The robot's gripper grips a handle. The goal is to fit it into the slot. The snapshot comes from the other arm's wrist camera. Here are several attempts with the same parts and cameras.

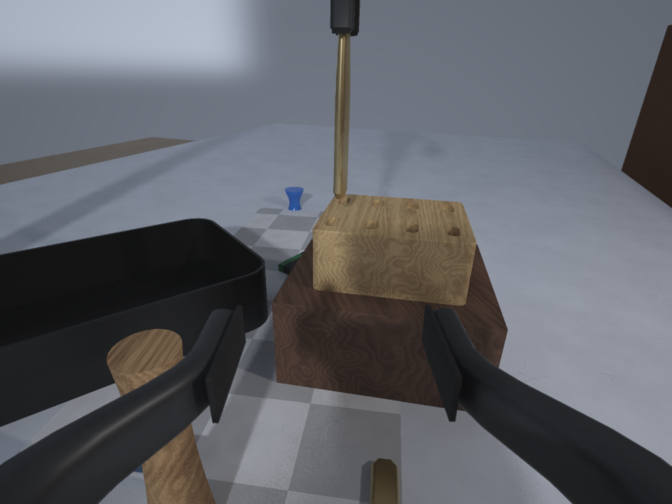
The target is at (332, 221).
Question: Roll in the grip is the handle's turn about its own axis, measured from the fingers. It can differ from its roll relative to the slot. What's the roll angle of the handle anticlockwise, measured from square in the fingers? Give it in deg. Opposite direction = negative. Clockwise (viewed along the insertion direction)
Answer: -10
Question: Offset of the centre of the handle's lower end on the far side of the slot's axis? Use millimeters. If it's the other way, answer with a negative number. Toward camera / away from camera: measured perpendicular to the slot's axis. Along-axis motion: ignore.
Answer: -1.2
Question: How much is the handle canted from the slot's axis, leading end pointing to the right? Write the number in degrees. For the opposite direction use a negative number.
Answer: 0
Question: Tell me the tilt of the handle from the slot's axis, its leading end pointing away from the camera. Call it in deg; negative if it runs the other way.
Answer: 0
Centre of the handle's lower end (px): (340, 197)
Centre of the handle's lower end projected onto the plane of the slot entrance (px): (339, 222)

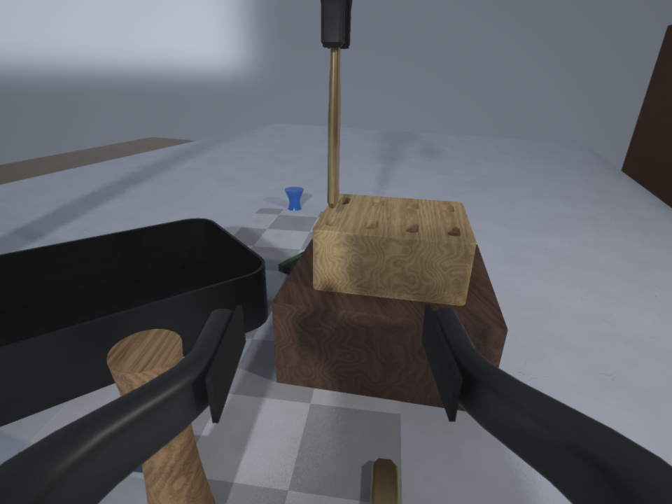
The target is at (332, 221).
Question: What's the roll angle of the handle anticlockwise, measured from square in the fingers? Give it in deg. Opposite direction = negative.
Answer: 0
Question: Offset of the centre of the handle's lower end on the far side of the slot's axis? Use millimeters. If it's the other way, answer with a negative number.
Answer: 0.0
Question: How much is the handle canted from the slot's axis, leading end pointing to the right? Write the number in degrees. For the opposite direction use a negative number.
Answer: 0
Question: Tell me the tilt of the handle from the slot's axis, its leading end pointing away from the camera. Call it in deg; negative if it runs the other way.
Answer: 0
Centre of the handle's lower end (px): (333, 206)
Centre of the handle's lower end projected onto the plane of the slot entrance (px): (332, 221)

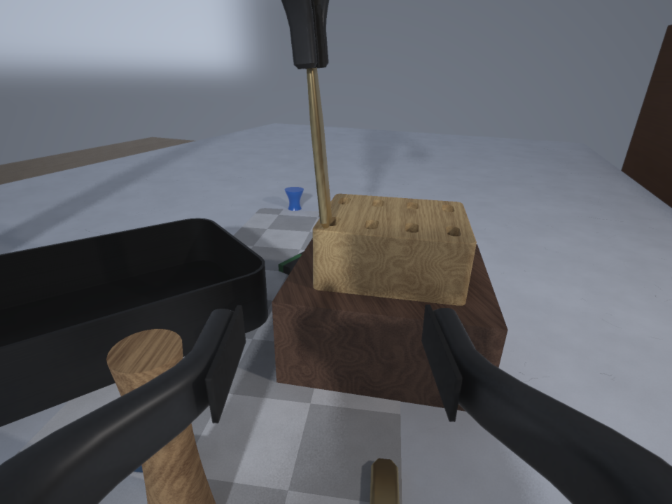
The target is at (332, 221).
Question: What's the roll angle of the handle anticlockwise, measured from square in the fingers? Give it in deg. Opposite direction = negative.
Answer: 6
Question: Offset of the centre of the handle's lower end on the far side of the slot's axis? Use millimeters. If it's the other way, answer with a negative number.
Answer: -9.2
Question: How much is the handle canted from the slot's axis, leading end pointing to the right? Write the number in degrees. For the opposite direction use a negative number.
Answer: 6
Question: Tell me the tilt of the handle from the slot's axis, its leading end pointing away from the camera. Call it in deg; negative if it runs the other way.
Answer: -1
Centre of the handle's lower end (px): (326, 225)
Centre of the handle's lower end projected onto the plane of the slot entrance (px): (326, 226)
